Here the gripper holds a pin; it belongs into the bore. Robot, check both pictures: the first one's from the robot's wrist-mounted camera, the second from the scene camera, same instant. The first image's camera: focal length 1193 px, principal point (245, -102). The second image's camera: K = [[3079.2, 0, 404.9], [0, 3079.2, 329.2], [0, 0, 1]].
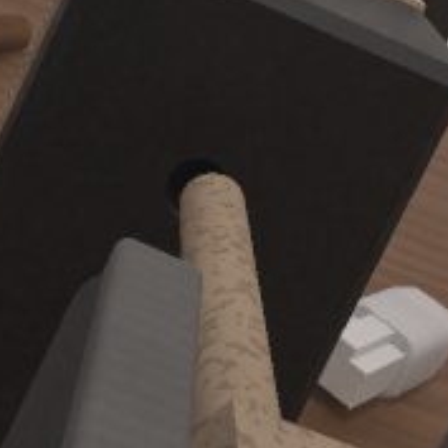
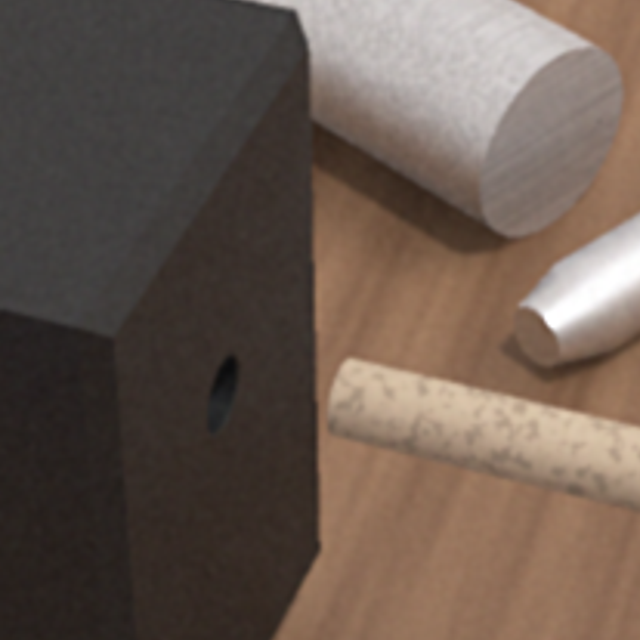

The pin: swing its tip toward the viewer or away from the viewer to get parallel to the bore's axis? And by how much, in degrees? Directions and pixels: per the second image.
0°
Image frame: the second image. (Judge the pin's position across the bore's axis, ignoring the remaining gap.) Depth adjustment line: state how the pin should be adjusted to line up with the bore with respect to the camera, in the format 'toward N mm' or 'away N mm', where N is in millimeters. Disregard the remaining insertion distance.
away 2.4 mm
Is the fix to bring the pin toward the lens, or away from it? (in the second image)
Away from the lens, 2.4 mm.
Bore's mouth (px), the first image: (197, 190)
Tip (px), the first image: (211, 204)
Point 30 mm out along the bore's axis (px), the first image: (208, 338)
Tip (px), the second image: (341, 397)
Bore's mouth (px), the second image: (223, 395)
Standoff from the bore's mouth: 10.5 mm
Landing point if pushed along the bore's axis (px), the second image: (220, 367)
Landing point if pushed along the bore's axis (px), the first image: (207, 163)
